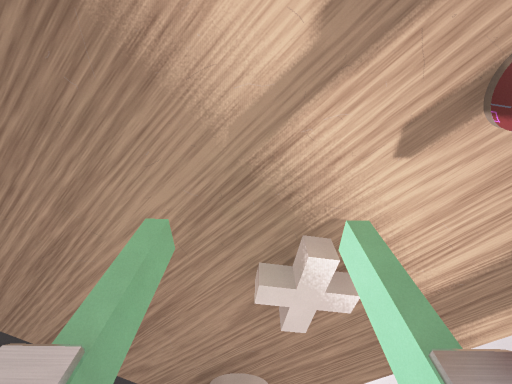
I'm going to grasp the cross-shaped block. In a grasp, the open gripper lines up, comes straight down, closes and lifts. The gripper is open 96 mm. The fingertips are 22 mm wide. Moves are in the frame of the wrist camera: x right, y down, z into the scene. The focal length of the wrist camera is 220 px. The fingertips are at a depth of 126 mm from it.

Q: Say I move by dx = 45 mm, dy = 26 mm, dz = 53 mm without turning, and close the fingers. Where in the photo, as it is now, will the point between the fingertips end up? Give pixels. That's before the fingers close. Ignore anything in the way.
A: (311, 252)

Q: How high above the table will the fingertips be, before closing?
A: 13 mm

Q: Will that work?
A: Yes.

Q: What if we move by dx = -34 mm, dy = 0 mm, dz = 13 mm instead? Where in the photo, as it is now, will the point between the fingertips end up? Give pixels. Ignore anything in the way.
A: (203, 229)

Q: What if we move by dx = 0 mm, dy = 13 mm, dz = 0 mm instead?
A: (256, 255)

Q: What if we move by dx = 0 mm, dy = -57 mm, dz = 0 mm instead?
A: (256, 133)

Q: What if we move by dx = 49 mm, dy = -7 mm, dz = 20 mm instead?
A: (330, 217)

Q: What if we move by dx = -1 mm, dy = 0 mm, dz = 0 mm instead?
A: (255, 232)

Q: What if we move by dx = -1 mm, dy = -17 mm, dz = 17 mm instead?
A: (255, 201)

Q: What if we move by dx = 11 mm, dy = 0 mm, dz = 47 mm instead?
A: (271, 221)
